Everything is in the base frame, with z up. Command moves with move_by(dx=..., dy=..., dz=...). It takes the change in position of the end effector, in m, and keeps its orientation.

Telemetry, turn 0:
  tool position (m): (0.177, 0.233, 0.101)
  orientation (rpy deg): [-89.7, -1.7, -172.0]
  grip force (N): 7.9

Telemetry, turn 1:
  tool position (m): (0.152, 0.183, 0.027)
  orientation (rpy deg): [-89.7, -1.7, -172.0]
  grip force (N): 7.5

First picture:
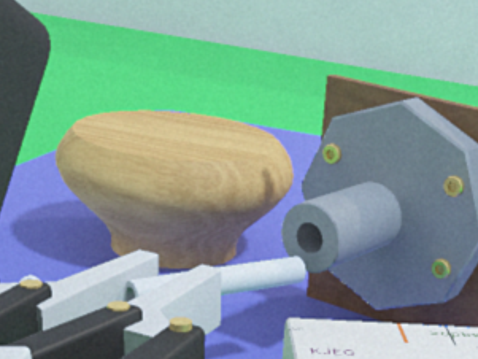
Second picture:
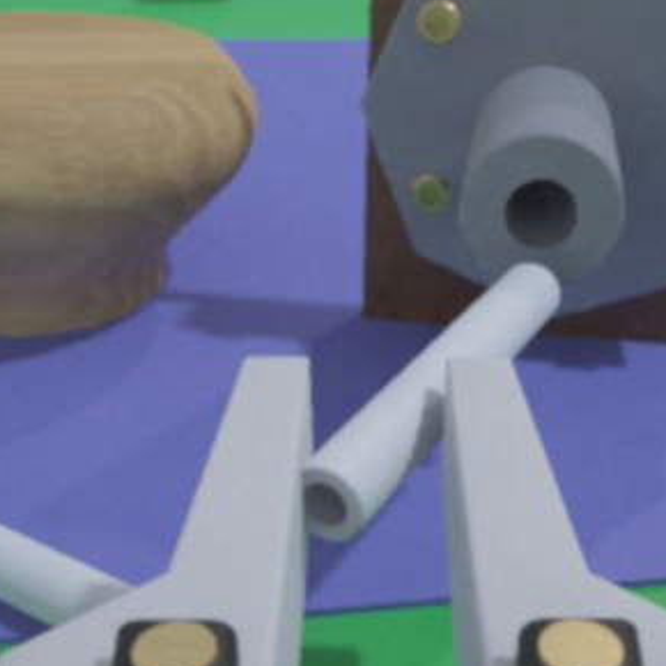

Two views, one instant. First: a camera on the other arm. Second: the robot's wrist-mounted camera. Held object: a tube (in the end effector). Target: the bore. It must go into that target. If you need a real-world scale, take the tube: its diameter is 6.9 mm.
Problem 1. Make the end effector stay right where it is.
move_by(dx=0.000, dy=0.000, dz=0.000)
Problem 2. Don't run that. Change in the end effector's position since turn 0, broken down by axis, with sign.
(-0.025, -0.050, -0.074)
